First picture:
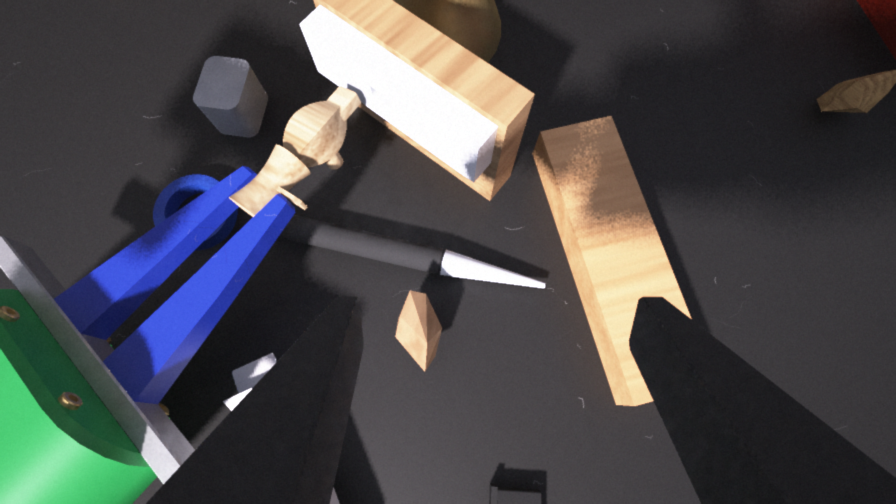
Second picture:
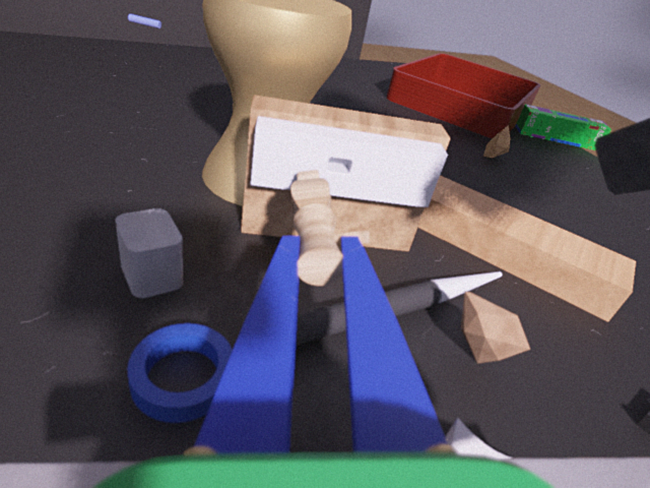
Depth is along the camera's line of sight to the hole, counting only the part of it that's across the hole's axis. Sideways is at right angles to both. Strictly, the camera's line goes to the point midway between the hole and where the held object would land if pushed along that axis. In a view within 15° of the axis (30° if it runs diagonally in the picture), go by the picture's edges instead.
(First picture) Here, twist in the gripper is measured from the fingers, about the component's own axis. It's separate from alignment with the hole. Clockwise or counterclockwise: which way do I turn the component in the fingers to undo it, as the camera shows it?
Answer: clockwise

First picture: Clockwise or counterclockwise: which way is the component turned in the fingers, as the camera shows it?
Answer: counterclockwise

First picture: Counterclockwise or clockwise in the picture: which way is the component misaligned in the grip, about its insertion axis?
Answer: counterclockwise

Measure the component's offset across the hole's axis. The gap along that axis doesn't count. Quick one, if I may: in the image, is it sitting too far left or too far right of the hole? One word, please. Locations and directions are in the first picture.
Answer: left

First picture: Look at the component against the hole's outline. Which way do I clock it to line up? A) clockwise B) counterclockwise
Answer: A

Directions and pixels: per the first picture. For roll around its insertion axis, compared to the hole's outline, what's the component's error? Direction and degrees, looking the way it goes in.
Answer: Counterclockwise 15°

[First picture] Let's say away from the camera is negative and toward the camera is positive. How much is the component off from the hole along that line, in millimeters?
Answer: -9 mm

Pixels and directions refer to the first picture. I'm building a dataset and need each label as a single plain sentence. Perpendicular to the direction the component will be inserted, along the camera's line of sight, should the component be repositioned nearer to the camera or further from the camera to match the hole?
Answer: It should be repositioned nearer to the camera.

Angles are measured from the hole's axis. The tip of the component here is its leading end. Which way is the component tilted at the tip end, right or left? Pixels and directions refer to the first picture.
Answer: Left

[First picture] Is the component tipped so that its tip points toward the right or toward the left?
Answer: Its tip points toward the left.
